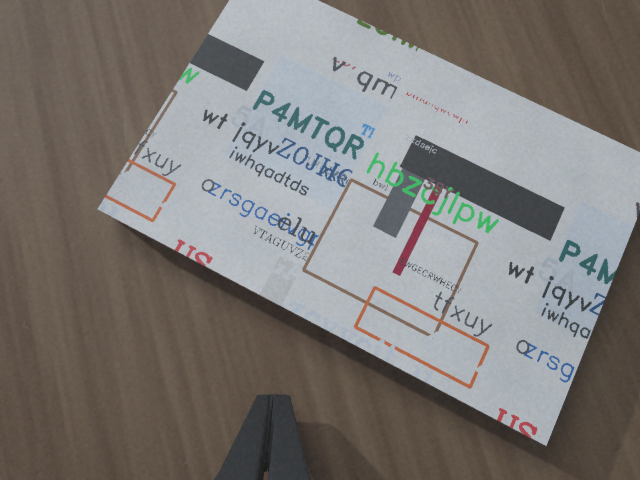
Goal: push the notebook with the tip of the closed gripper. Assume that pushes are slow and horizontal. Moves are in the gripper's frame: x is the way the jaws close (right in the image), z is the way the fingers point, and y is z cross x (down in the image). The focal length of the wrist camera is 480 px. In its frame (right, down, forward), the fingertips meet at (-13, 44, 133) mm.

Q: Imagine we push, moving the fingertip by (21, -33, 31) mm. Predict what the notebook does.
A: It slides along with almost no turn.

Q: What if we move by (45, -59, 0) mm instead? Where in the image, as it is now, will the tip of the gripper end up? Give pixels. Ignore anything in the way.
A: (477, 218)

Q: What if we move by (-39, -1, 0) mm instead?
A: (133, 394)

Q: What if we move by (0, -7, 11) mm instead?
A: (276, 351)
